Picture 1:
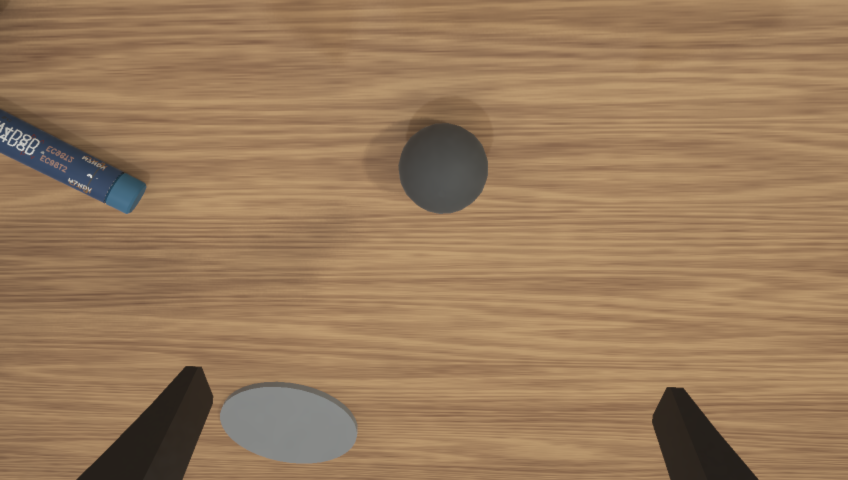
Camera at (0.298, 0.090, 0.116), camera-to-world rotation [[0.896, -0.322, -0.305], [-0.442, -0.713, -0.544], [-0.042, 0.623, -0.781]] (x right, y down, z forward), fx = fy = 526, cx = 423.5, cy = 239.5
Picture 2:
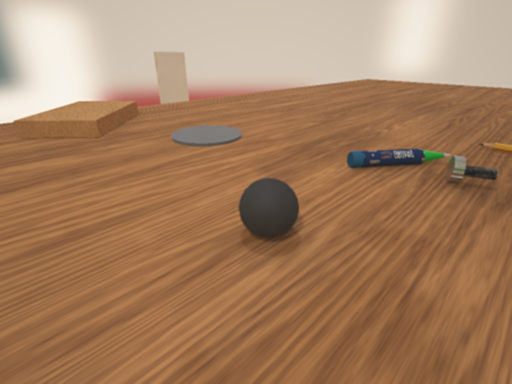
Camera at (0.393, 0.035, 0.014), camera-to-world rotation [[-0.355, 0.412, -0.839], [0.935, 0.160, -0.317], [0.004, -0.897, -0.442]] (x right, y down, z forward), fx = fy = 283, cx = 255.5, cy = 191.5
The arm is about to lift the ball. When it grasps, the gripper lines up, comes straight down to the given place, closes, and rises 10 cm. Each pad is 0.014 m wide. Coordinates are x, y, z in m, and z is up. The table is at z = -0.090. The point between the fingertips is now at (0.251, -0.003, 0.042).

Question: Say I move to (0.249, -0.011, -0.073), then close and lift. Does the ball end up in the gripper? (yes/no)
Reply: yes
